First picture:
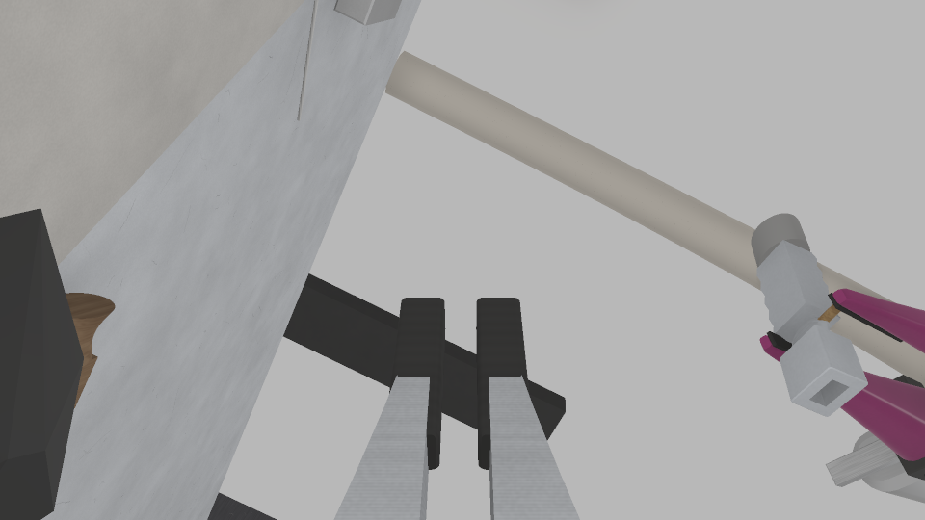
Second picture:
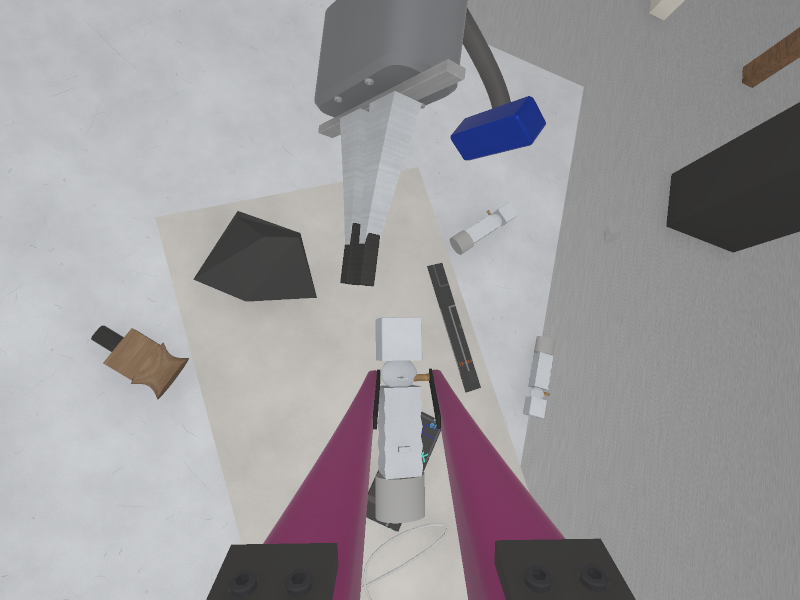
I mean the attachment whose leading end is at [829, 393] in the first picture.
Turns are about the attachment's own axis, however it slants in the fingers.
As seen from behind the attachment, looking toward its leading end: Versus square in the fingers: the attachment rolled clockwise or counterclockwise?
clockwise
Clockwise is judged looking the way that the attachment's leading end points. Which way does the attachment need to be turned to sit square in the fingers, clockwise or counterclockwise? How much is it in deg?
counterclockwise, 15°
